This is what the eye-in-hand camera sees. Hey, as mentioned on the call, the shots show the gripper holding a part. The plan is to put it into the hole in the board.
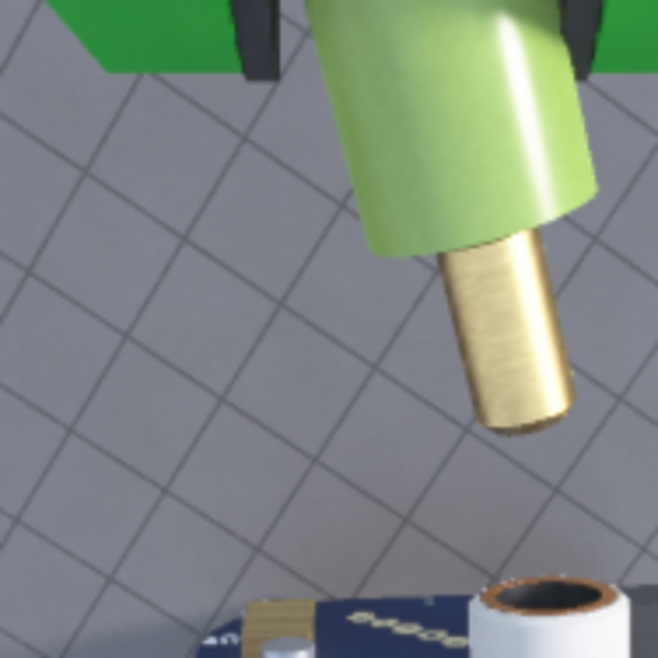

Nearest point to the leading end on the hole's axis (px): (547,429)

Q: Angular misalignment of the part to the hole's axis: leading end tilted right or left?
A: Right

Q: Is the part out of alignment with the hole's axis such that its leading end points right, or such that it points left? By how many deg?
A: 12° right
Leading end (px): (530,423)

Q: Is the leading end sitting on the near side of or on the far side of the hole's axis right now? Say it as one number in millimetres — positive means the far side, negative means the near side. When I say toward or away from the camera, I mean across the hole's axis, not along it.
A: +1.6

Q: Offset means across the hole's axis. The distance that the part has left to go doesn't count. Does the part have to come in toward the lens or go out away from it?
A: in

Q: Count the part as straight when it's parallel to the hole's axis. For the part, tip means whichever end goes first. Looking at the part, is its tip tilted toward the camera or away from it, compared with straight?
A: away

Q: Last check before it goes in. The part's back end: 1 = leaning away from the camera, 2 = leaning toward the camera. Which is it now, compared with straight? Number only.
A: 2
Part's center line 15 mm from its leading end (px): (463,138)

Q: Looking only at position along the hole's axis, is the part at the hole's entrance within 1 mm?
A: No
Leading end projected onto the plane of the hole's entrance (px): (532,588)
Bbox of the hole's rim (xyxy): [495, 581, 602, 611]
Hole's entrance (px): (548,596)
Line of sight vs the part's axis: 74°
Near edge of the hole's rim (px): (549,611)
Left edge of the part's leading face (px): (495,431)
